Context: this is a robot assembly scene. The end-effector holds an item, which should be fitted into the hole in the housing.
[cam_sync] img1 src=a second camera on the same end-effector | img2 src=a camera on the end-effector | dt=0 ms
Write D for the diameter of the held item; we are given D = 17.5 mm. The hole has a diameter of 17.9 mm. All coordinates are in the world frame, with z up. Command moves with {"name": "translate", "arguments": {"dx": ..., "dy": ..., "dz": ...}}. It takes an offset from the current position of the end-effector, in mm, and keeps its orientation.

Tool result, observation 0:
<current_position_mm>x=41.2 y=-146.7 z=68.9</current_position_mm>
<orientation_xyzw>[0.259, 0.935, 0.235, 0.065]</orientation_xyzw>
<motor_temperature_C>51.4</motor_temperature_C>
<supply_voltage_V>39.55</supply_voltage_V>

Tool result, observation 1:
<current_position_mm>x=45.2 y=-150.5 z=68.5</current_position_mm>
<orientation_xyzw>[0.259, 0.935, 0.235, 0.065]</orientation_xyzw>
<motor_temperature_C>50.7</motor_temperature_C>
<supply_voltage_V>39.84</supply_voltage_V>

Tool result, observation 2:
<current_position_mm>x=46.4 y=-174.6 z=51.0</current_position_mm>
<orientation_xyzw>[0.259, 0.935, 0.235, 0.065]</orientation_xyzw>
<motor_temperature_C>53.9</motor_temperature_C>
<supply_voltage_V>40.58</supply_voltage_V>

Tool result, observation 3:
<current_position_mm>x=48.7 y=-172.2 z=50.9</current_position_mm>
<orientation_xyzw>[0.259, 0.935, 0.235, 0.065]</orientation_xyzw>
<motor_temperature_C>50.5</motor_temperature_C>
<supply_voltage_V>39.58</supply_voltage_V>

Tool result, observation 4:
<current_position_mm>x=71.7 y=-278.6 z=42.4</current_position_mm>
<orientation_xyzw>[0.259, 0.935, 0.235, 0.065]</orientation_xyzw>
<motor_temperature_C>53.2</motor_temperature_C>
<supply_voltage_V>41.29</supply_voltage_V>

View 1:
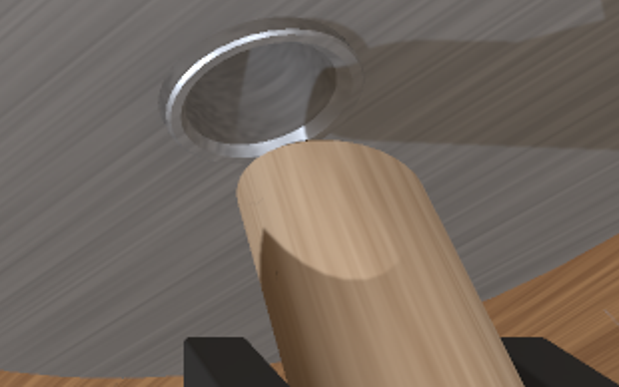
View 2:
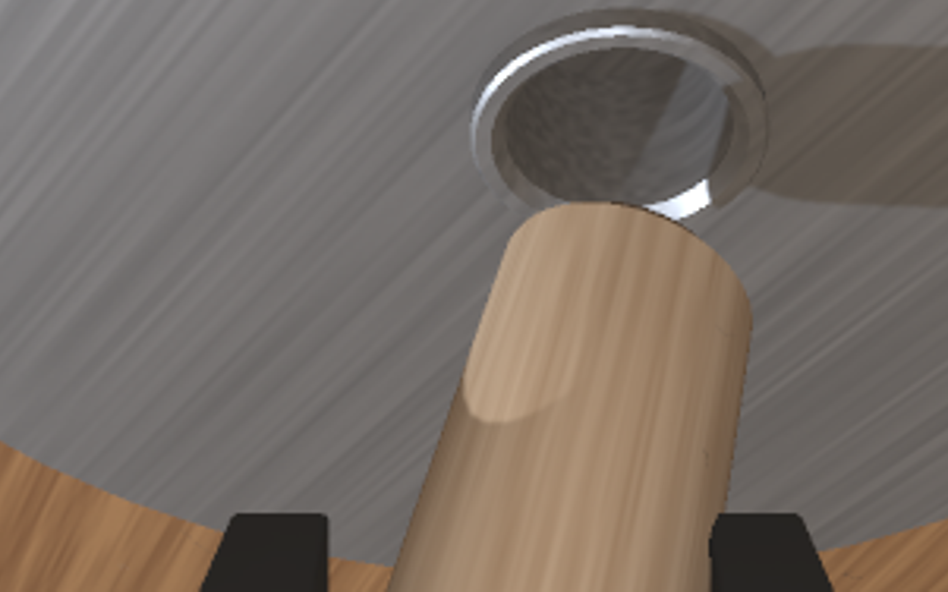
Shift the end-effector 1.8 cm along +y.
{"name": "translate", "arguments": {"dx": 0.0, "dy": 18.0, "dz": 0.0}}

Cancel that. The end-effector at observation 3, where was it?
x=48.7 y=-172.2 z=50.9
